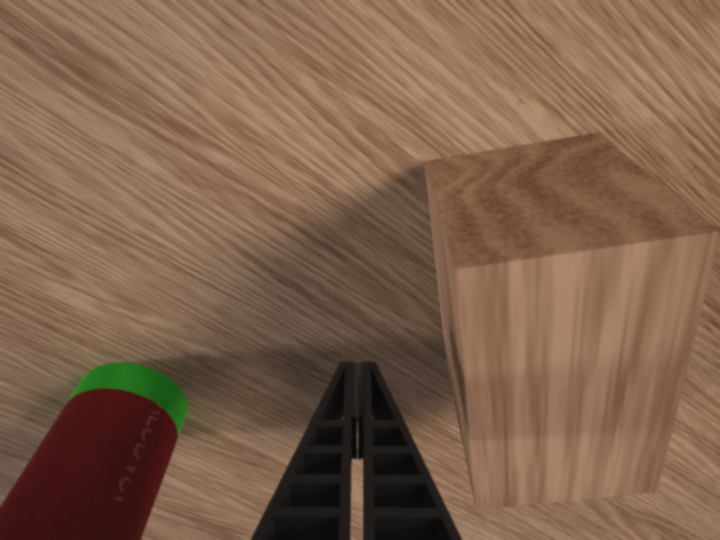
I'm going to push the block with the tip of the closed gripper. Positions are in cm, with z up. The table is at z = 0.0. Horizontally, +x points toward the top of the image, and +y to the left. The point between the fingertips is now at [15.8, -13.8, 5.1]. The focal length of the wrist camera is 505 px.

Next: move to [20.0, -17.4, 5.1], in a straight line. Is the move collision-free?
No.

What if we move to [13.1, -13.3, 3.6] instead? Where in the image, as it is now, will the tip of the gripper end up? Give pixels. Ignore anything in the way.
[343, 405]

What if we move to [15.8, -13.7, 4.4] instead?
[353, 367]

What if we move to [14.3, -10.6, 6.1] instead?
[251, 441]

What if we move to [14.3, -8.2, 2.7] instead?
[201, 362]
